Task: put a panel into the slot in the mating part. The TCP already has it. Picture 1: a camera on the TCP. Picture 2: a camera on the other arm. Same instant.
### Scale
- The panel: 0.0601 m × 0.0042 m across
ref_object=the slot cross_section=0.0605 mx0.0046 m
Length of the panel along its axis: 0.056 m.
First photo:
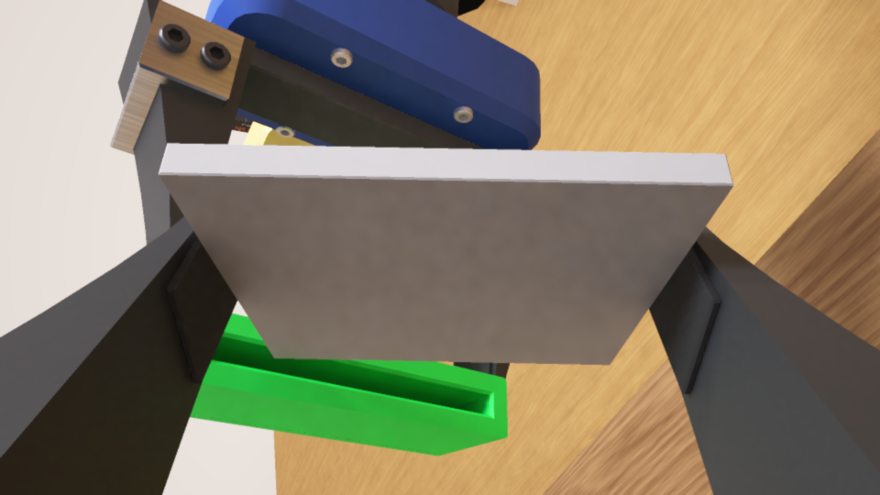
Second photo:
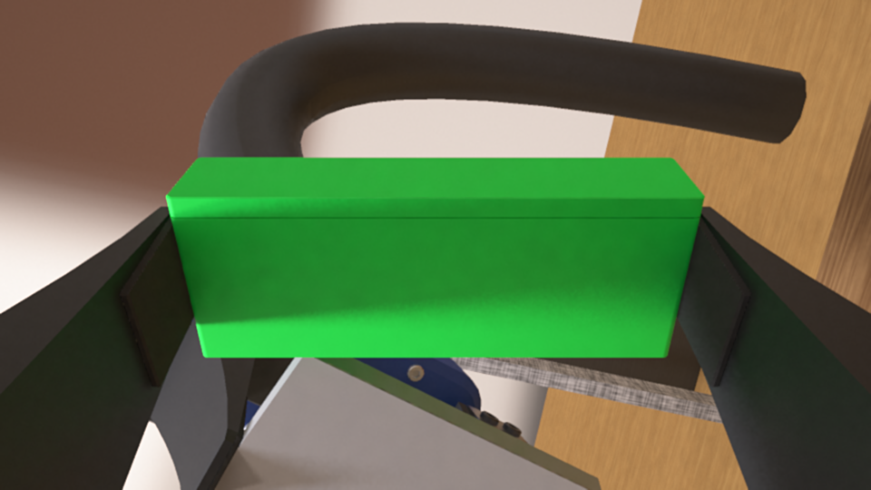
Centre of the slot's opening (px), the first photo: (368, 378)
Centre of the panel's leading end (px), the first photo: (441, 351)
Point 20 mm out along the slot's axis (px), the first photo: (423, 351)
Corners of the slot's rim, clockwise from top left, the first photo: (217, 334), (491, 394), (491, 415), (212, 358)
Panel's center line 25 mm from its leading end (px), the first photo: (443, 290)
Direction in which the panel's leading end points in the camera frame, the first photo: [0.00, 0.50, 0.87]
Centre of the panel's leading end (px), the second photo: (465, 420)
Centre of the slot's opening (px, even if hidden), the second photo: (435, 329)
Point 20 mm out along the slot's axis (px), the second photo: (435, 421)
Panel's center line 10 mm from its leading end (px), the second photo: (433, 456)
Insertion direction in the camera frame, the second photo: [0.00, -0.86, -0.51]
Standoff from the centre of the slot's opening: 18.1 mm
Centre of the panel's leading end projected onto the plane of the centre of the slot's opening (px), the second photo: (468, 336)
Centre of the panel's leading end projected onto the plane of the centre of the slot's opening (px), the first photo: (392, 375)
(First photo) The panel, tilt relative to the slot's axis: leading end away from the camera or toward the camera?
Away
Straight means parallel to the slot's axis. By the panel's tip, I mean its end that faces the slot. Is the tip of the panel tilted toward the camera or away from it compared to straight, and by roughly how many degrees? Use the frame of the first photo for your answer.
Away from the camera, 28°
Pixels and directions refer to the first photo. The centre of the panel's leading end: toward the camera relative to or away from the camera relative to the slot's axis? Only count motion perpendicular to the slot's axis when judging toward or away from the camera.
Away
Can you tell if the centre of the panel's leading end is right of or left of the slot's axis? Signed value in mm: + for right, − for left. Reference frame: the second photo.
5.2
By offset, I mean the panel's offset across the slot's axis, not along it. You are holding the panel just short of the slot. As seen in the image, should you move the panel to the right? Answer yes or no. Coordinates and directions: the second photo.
No
